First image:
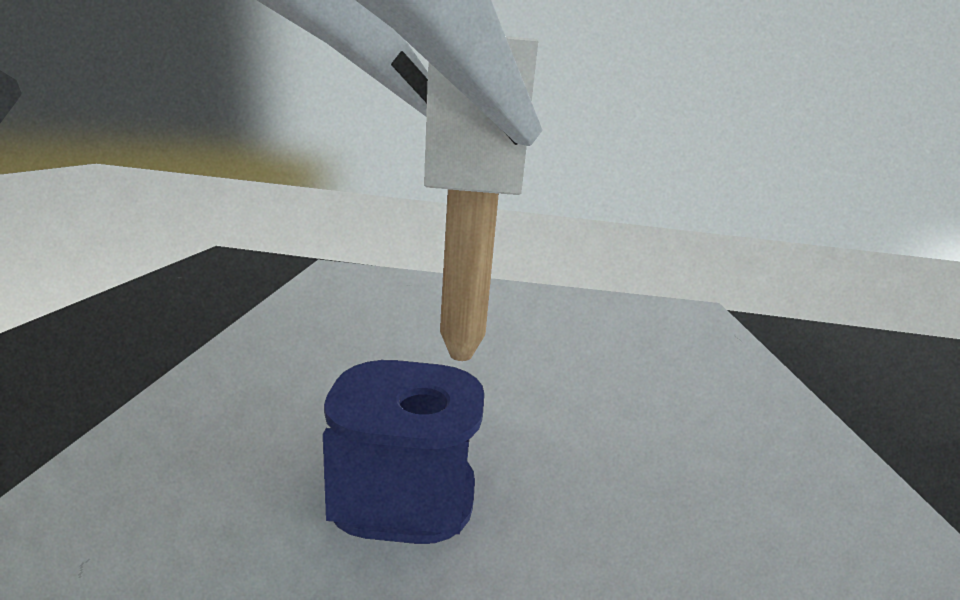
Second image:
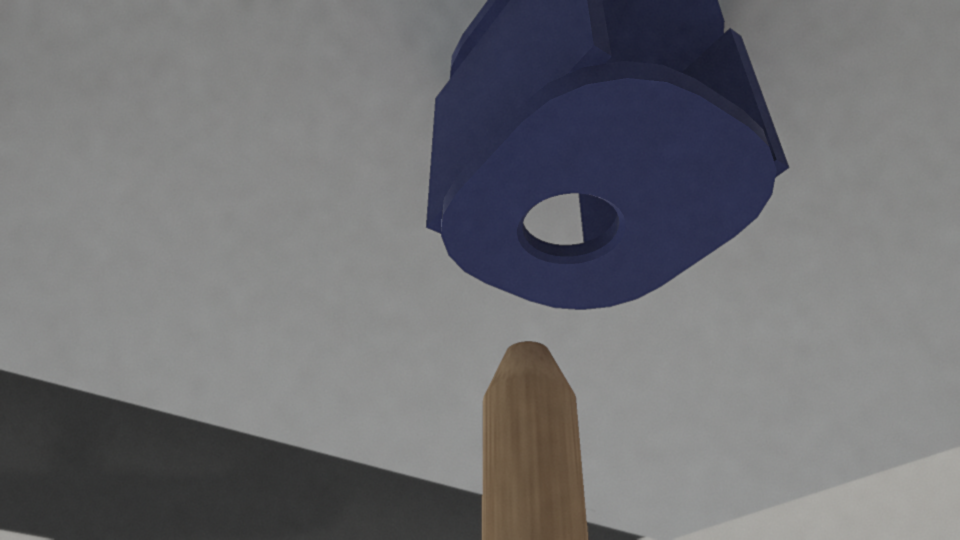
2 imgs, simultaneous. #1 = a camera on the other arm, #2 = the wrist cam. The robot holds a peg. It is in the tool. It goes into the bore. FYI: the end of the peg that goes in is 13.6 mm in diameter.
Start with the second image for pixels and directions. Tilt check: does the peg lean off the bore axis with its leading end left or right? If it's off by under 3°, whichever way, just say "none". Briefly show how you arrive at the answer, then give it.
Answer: Leading end at (527, 352)
20 mm back along its center line: (532, 479)
If it were straight, that would be at (532, 479)
The difference has a component of 0.4 px right
At about 7.36 px/mm, that's 0.4 / 7.36 = 0.1 mm
Its tail end leans asin(0.1 / 20) = 0° that way
Answer: none
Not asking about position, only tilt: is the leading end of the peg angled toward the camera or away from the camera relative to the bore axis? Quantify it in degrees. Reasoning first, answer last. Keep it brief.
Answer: Leading end at (527, 352)
20 mm back along its center line: (532, 479)
If it were straight, that would be at (532, 479)
The difference has a component of 0.4 px toward the camera
At about 2.75 px/mm, that's 0.4 / 2.75 = 0.1 mm
Its tail end leans asin(0.1 / 20) = 0° that way
Answer: 0°
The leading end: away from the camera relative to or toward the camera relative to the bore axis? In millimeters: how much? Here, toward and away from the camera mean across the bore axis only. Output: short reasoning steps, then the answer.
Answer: The second image: leading end at (527, 352), bore at (571, 231)
The first image: leading end at (460, 355), bore at (423, 398)
Let g be the gap along the axis, d the offset away from the second image's camera, and s the offset to the right in the second image
s ≈ -8.0 mm
In the second image it looks 17.9 mm out along the axis: 0.76 g + 0.65 d + 0.03 s = 17.9
In the first image it looks 10.6 mm across the axis (right is positive): 0.84 d - 0.55 s = 10.6
Solving: g = 17.6 mm, d = 7.4 mm
Answer: away, 7.4 mm
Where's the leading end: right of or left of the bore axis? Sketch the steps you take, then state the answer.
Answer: Leading end at (527, 352), bore at (571, 231)
Gap along the axis ≈ 17.4 mm
Pushed straight in, it lands at (524, 263)
Its miss has a component of 48.8 px left
Scale that way ≈ 6.14 px/mm
Offset = 48.8 / 6.14 = 7.9 mm
Answer: left
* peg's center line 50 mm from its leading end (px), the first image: (473, 189)
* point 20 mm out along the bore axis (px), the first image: (426, 342)
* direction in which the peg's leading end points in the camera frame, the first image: [-0.08, 0.92, 0.37]
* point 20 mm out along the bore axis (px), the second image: (580, 338)
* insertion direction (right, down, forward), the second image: [0.01, -0.79, 0.61]
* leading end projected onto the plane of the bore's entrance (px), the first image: (456, 404)
